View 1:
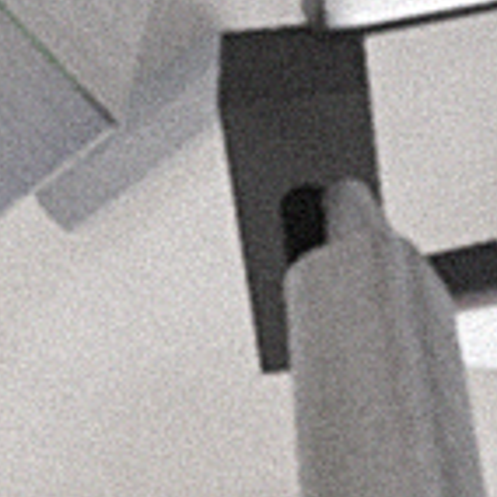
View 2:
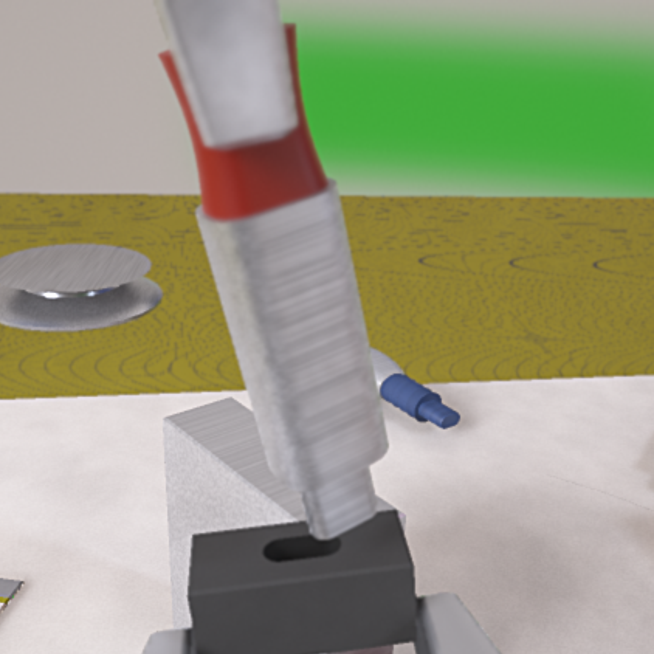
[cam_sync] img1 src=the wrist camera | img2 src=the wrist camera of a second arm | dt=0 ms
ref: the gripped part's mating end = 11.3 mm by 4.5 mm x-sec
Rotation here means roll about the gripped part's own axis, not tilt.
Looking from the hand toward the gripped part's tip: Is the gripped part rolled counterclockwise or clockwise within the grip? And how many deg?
counterclockwise, 22°
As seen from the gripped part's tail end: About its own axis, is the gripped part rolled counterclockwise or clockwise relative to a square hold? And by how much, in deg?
counterclockwise, 22°
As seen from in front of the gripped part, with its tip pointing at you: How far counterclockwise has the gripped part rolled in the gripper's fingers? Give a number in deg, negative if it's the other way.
-22
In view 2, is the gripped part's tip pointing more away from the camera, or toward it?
away
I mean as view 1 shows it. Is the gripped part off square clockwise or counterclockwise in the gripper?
counterclockwise
